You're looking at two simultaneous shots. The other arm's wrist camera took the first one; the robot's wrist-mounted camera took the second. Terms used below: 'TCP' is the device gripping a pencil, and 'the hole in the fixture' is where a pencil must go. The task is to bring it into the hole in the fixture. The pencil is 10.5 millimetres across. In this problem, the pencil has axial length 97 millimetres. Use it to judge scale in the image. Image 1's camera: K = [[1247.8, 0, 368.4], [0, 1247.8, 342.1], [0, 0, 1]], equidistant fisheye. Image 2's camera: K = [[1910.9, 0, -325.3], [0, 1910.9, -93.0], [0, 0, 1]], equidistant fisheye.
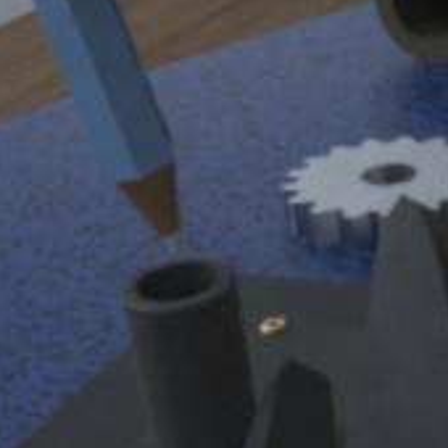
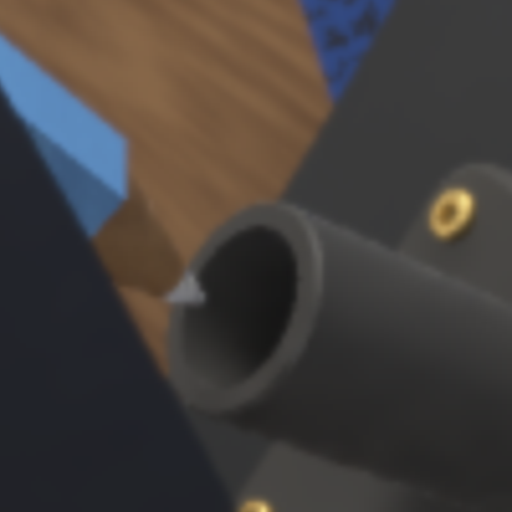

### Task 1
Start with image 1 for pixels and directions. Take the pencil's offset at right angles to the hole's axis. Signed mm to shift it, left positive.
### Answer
0.9 mm
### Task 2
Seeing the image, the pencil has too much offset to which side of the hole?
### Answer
The right
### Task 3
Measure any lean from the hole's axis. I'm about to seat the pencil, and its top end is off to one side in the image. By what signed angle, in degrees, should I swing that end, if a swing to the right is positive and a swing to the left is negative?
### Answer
12.0°
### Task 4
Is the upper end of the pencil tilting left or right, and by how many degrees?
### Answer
Left, 12.0 degrees
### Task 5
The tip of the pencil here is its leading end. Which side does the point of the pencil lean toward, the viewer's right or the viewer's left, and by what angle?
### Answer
The viewer's right, 12.0°
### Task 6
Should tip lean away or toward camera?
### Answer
away
